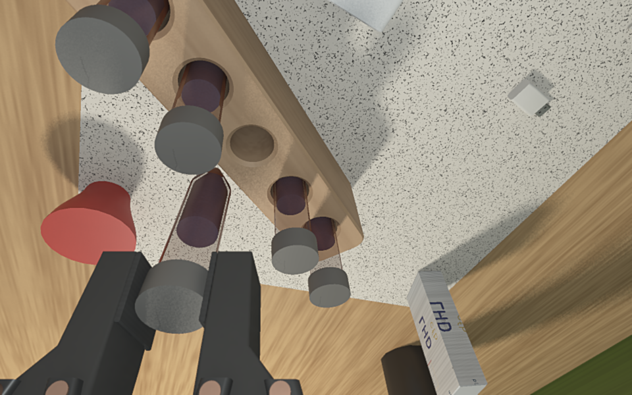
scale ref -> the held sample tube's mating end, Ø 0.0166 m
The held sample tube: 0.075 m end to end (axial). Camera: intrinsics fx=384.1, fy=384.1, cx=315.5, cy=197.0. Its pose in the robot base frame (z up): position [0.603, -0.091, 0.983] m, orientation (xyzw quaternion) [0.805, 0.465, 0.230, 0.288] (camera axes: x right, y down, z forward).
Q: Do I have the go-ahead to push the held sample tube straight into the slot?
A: No. Swing the held sample tube's tail end 4° right and 8° farther from the camera, pivoting on its leading end. Move the held sample tube 15 mm right and 9 mm closer to the camera. Then guide it straight in.
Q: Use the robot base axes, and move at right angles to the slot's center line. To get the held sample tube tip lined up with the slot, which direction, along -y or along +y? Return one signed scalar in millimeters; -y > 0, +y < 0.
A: -17
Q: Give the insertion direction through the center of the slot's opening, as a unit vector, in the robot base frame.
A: [0.00, 0.00, -1.00]
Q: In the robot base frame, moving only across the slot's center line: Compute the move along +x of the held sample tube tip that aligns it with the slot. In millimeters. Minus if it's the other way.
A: 2
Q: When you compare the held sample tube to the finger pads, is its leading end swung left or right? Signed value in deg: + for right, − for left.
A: -3
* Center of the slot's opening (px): (252, 146)
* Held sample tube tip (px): (216, 171)
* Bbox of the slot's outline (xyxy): [229, 128, 274, 164]
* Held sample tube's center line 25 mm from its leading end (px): (205, 204)
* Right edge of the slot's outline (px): (274, 149)
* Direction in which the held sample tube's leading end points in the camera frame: [-0.06, -0.56, 0.83]
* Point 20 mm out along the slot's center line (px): (251, 175)
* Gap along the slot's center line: 9 mm
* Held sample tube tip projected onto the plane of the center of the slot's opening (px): (217, 159)
